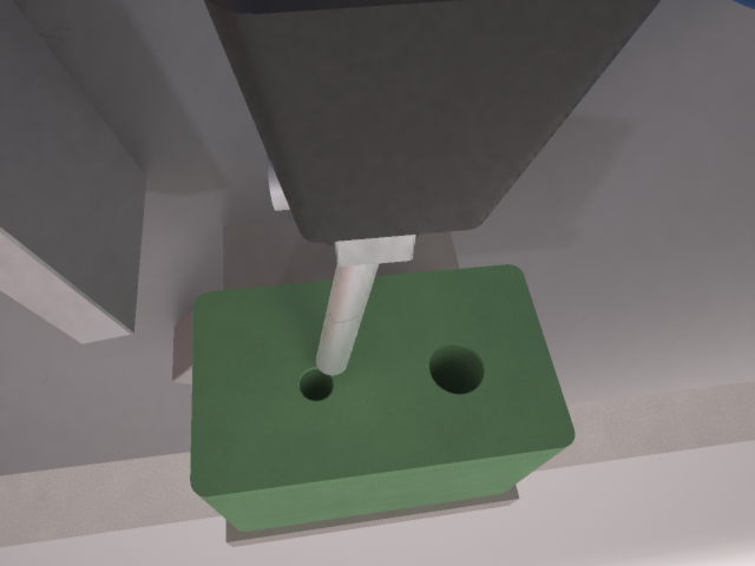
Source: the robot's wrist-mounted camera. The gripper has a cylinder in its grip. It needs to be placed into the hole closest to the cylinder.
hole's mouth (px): [316, 383]
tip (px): [331, 361]
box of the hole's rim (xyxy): [299, 368, 333, 400]
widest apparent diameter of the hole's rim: 34 px
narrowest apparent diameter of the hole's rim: 32 px
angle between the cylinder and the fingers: 15°
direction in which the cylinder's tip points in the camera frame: [-0.20, 0.60, 0.77]
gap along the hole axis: 3 mm
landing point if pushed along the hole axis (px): [331, 366]
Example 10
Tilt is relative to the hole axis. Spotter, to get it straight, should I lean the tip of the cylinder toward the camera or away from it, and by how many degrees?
Away from the camera, 6°
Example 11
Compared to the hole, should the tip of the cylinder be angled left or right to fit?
Right.
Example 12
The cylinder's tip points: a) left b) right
a
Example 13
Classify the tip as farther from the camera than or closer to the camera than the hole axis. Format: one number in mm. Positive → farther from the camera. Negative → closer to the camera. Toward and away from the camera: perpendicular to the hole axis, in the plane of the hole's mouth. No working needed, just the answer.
4
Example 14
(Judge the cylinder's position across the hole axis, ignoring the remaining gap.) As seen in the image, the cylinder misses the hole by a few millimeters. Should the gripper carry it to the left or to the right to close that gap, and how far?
To the left, 4 mm
